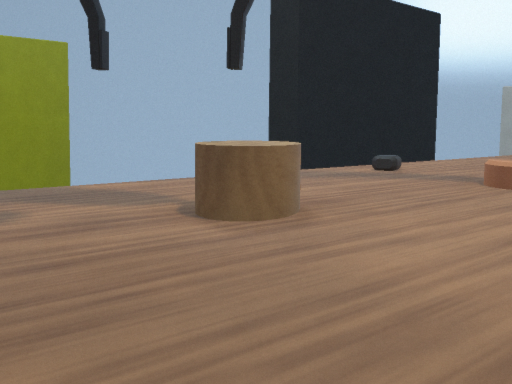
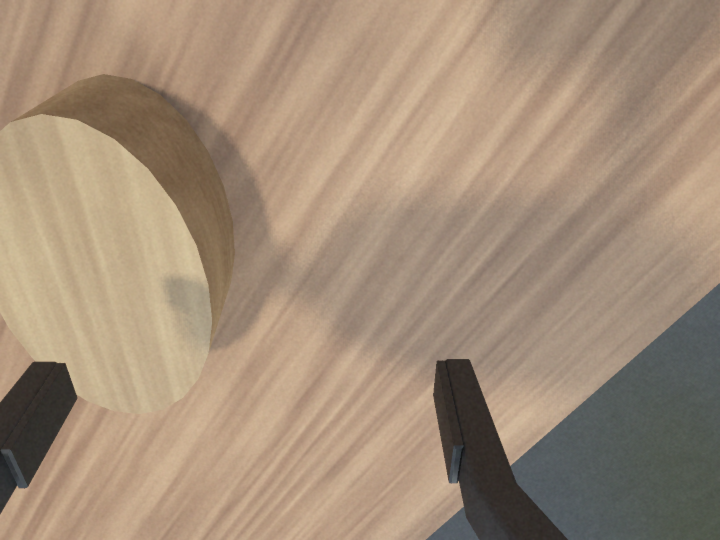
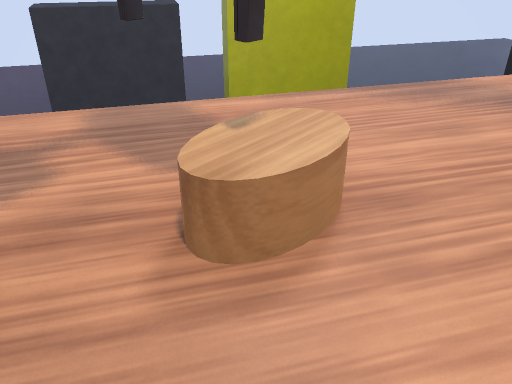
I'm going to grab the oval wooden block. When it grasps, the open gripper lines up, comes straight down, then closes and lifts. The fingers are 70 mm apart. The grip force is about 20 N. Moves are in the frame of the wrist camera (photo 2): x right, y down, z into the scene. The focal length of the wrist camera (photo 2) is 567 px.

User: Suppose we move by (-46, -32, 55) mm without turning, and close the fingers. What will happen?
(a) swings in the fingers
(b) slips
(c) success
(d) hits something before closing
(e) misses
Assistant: c

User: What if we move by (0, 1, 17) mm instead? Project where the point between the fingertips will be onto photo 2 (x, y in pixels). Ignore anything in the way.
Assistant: (268, 369)

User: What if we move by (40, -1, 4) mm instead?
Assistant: (457, 369)

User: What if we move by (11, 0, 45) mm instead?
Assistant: (325, 347)

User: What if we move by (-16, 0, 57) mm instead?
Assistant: (237, 341)

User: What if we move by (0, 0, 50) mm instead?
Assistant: (287, 344)

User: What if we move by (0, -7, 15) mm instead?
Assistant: (267, 333)
